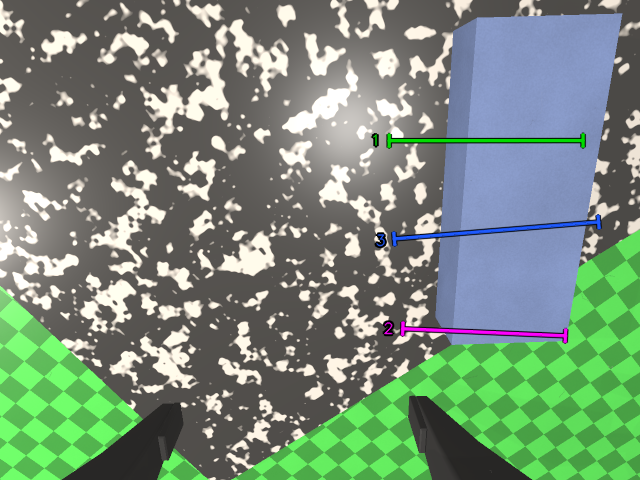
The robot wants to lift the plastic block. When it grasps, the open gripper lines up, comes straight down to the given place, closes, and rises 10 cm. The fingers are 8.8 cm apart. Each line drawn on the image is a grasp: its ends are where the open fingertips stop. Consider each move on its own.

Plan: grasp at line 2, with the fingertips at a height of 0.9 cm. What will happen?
It slips out of the fingers as they lift.

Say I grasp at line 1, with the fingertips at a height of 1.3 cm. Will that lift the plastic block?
Yes
